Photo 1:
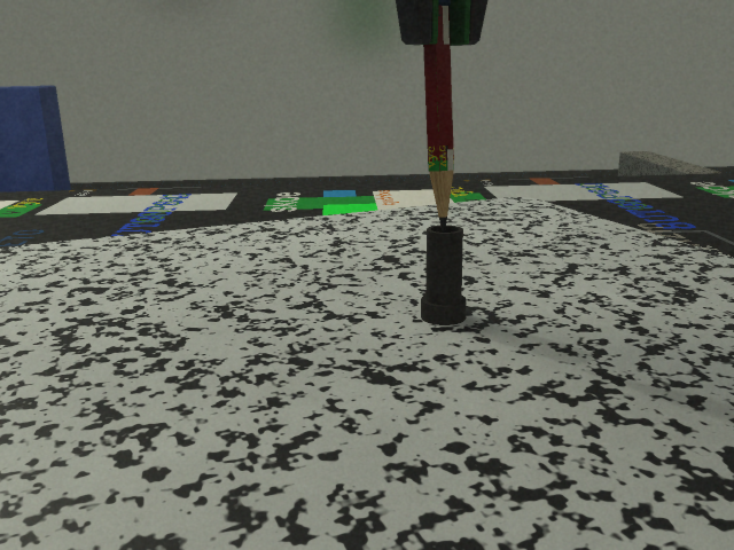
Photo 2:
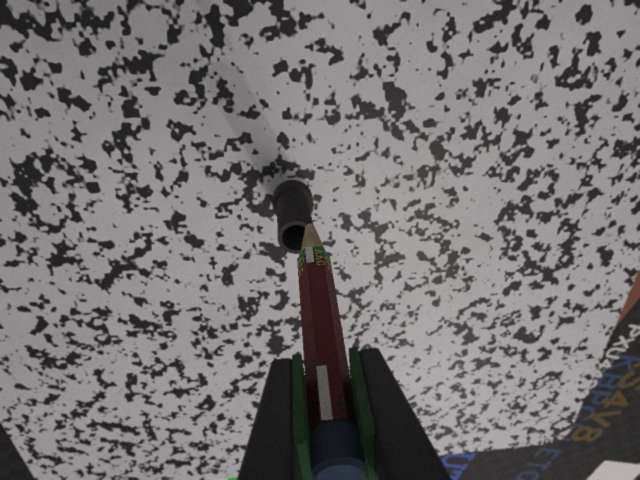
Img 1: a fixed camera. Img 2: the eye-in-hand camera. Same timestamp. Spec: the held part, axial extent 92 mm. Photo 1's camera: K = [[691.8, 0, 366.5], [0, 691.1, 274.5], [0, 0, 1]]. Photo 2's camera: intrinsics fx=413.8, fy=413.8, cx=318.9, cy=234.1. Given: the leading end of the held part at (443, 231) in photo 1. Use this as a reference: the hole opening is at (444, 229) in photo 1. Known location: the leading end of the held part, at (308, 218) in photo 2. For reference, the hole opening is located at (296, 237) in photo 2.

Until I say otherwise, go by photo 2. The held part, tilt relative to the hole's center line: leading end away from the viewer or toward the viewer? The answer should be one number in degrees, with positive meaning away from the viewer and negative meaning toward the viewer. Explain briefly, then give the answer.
Leading end at (308, 218)
50 mm back along its center line: (320, 318)
If it were straight, that would be at (322, 300)
The difference has a component of 18.6 px away from the viewer
At about 2.83 px/mm, that's 18.6 / 2.83 = 6.6 mm
Its back end leans asin(6.6 / 50) = 8° that way, so its leading end points toward the viewer
=> -8
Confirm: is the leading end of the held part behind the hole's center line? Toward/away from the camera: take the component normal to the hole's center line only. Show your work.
Photo 2: leading end at (308, 218), hole at (296, 237)
Photo 1: leading end at (443, 231), hole at (444, 229)
Let g be the gap along the axis, d the offset away from photo 2's camera, and s the offset to the right in photo 2
s ≈ 5.7 mm
In photo 2 it looks -6.9 mm out along the axis: 0.49 g + 0.87 d - 0.03 s = -6.9
In photo 1 it looks -1.0 mm out along the axis: 0.97 g + 0.2 d - 0.12 s = -1.0
Solving: g = 1.4 mm, d = -8.5 mm
=> no
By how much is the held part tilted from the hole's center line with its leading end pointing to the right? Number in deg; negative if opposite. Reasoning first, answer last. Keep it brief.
Leading end at (308, 218)
50 mm back along its center line: (320, 318)
If it were straight, that would be at (322, 300)
The difference has a component of 3.7 px to the left
At about 3.62 px/mm, that's 3.7 / 3.62 = 1.0 mm
Its back end leans asin(1.0 / 50) = 1° that way, so its leading end points to the right
=> 1
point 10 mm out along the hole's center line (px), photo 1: (445, 204)
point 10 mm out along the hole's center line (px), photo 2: (297, 251)
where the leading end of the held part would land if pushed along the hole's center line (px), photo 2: (308, 216)
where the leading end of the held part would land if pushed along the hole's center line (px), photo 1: (443, 235)
